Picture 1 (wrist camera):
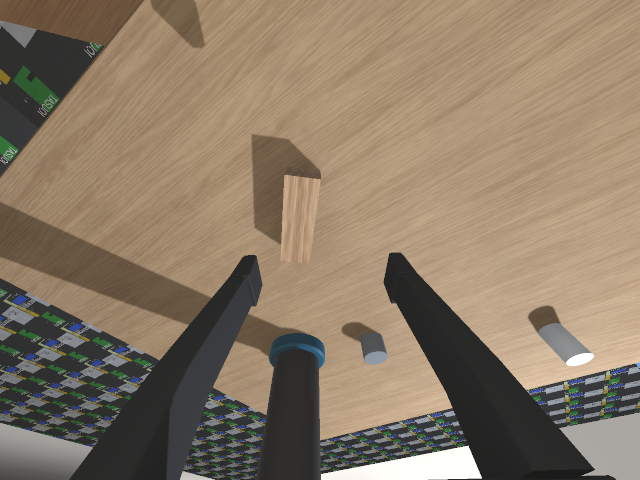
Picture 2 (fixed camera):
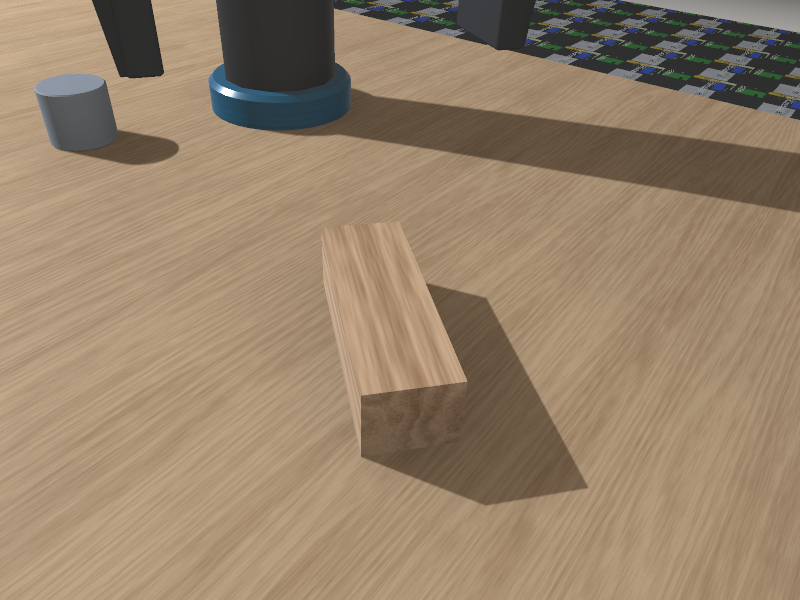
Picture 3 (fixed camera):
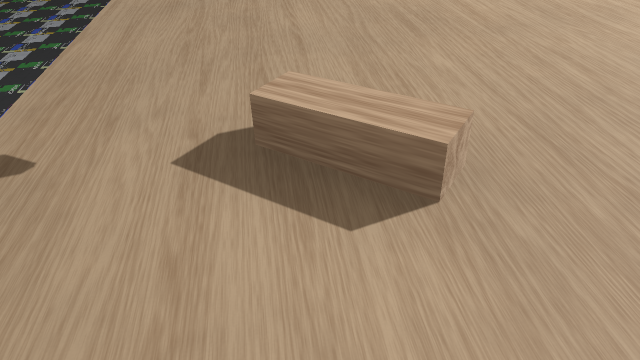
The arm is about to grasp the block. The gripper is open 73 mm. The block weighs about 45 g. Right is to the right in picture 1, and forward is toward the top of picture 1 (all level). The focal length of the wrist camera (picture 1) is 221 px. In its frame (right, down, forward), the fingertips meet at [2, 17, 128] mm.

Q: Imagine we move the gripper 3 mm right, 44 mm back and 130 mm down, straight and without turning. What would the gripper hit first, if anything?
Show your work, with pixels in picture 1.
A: Path of the gripper's tip: [323, 269] to [322, 226]
Height above the table: 113 mm to -17 mm
After 92 mm, a finger hits the block at [285, 245].
Answer: The block

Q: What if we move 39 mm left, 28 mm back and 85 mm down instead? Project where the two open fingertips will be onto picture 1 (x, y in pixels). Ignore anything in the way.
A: [242, 235] and [317, 234]
